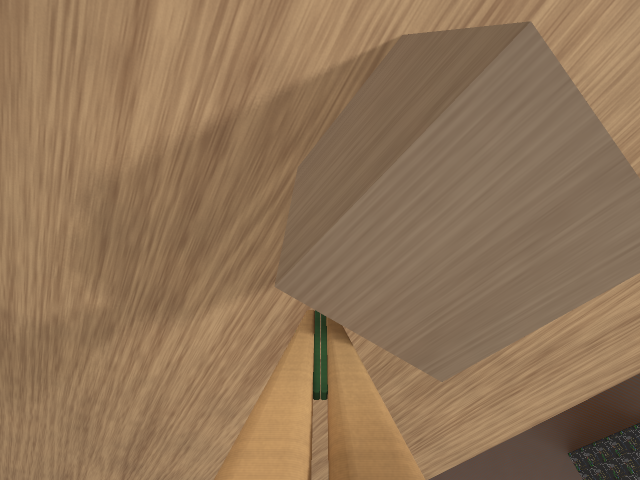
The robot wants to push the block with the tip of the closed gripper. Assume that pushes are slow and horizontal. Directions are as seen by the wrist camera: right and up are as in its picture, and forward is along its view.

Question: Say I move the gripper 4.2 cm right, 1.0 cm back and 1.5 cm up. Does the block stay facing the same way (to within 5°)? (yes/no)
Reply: no

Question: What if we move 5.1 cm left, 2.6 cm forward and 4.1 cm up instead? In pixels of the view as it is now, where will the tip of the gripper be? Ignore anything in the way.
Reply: (211, 212)

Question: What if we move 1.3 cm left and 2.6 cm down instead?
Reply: (287, 380)

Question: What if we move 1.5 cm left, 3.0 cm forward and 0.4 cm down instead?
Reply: (289, 305)

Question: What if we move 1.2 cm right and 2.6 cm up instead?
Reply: (352, 245)

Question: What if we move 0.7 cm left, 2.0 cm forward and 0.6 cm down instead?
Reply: (304, 316)

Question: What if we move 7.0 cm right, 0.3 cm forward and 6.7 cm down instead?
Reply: (496, 479)

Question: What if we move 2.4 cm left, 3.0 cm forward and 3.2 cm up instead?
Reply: (271, 233)
